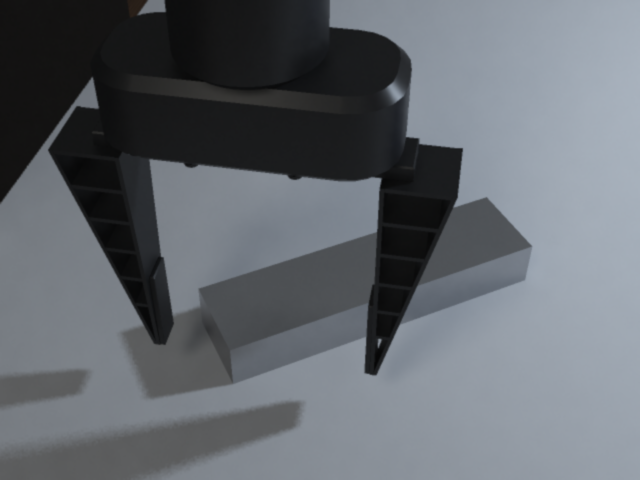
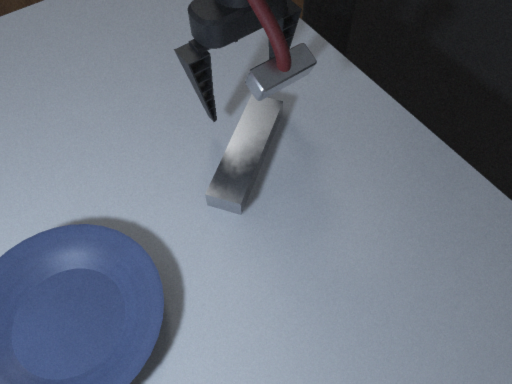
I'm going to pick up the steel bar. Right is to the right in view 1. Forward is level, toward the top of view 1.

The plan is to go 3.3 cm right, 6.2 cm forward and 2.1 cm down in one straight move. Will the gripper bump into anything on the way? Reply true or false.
true
